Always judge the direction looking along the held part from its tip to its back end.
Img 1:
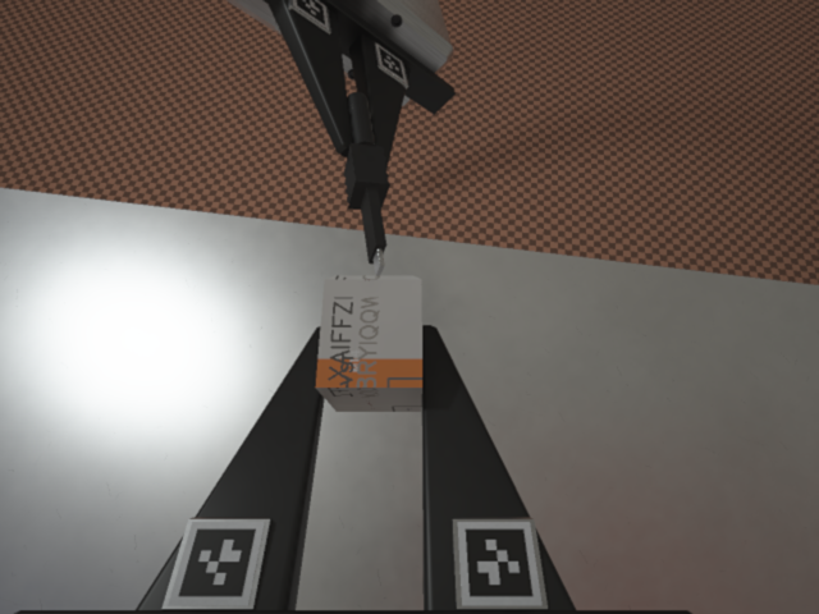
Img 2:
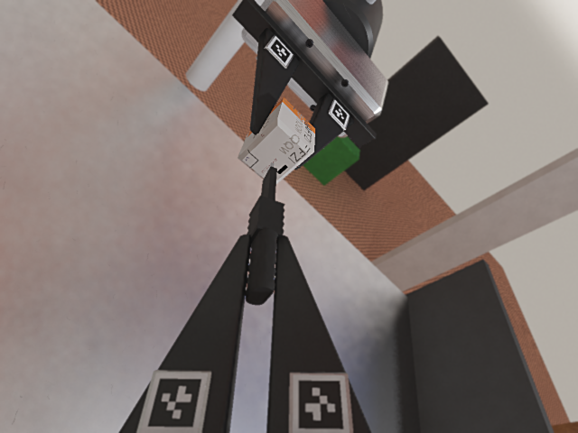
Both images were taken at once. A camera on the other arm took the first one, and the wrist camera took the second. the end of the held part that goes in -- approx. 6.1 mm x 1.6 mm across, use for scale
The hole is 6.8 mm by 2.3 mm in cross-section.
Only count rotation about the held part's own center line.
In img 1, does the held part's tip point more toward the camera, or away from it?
toward

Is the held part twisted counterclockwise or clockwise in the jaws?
counterclockwise
